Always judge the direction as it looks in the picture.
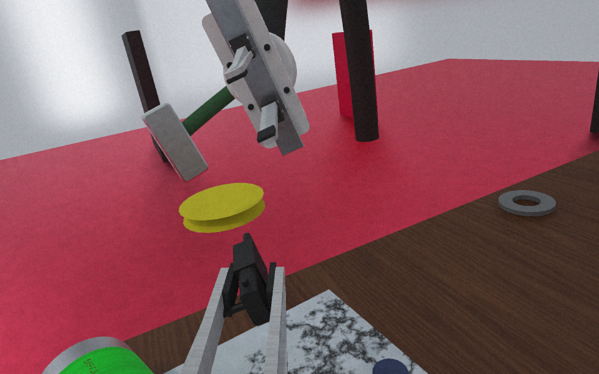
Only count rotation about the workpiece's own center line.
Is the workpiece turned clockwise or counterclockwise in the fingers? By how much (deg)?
Counterclockwise, 19°
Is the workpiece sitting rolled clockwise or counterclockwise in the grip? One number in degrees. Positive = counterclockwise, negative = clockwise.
+19
